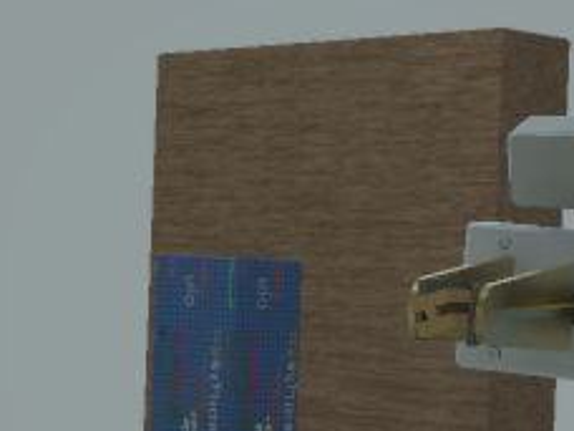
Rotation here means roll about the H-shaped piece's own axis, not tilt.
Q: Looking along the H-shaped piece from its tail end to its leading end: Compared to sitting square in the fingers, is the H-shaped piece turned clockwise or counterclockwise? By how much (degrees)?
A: clockwise, 21.1°
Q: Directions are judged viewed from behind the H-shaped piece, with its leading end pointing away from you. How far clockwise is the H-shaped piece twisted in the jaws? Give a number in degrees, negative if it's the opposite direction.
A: 21.1
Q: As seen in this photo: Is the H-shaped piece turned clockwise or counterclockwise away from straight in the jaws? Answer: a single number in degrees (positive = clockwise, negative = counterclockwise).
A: -21.1
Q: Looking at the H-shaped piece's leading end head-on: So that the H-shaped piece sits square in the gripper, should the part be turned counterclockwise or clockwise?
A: clockwise
